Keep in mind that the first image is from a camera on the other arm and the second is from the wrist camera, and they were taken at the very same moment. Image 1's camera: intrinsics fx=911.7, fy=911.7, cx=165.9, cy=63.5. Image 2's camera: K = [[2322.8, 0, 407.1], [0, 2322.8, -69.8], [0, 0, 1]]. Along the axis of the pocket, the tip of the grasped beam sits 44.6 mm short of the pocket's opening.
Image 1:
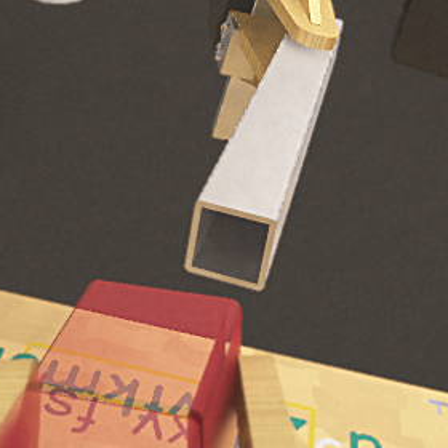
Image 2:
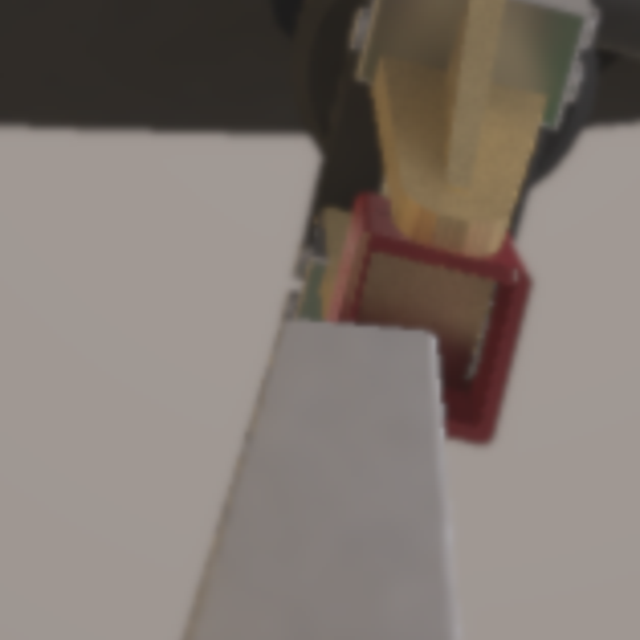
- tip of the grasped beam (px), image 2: x=350, y=404
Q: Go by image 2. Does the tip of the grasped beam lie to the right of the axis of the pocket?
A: no
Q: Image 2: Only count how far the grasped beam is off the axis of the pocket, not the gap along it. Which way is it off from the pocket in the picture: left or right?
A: Left
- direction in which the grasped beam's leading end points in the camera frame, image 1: [-0.26, 0.30, -0.92]
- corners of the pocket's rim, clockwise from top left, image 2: x=372, y=251, x=515, y=286, x=479, y=428, x=337, y=393
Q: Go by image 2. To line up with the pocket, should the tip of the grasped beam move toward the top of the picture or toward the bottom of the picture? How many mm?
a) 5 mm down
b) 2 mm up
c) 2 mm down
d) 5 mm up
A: c
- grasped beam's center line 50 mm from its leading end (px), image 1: x=272, y=141
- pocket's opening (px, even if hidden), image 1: x=164, y=356
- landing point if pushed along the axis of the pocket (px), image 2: x=350, y=324
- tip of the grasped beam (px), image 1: x=229, y=245
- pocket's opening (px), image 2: x=426, y=339
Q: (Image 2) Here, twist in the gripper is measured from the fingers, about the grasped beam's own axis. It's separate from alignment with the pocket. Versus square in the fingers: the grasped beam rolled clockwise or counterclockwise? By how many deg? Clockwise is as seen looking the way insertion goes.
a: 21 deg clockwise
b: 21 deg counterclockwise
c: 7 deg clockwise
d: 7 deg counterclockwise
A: c
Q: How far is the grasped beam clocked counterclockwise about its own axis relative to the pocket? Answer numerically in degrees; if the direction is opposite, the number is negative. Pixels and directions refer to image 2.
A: +9
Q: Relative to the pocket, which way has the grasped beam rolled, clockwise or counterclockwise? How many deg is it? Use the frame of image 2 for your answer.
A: counterclockwise, 9 deg
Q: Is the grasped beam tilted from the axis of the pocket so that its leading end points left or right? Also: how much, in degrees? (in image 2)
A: right, 1 deg
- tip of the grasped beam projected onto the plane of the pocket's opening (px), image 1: x=162, y=409
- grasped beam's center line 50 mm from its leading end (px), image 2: x=335, y=545
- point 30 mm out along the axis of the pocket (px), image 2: x=436, y=392
